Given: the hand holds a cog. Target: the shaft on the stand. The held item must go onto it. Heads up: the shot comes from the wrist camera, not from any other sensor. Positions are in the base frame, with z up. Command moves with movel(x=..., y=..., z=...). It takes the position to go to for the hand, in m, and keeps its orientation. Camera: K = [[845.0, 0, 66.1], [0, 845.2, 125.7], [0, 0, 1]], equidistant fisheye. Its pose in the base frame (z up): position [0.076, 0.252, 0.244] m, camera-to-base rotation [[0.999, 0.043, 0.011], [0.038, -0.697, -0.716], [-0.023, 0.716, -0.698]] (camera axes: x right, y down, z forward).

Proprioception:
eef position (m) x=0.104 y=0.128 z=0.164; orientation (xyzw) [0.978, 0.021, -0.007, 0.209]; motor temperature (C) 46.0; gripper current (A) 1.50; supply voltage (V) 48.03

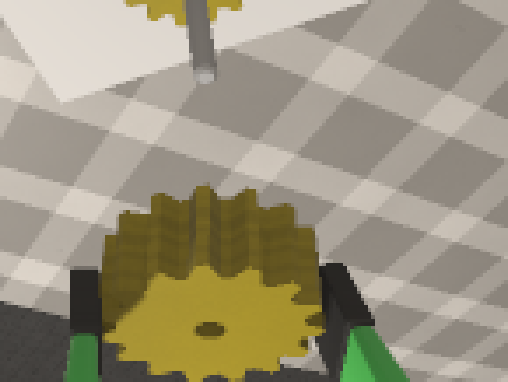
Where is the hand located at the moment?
x=0.104 y=0.128 z=0.164

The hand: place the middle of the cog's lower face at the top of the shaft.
movel(x=0.106, y=0.135, z=0.124)
